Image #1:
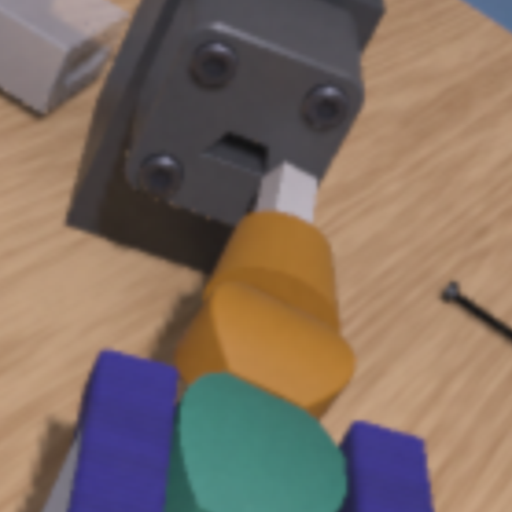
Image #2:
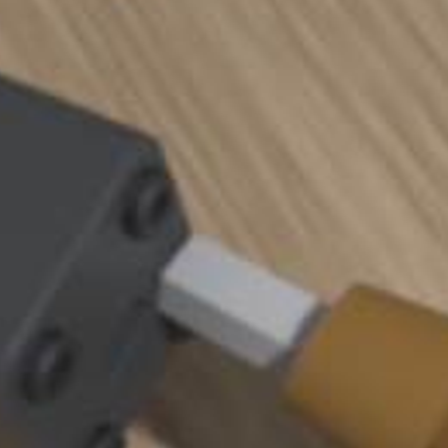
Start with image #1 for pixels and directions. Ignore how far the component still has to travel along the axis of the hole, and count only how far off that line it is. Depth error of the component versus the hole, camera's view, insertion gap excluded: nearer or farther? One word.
farther
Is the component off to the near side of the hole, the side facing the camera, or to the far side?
far
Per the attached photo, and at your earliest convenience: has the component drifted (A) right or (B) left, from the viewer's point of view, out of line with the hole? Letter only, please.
A
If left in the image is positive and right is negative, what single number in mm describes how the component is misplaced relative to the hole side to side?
-8.2 mm
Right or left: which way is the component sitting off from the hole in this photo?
right
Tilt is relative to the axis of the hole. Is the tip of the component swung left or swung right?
It's swung right.
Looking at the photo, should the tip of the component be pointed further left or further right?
It should be pointed further left.
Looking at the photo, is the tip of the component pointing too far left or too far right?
It's pointing too far right.
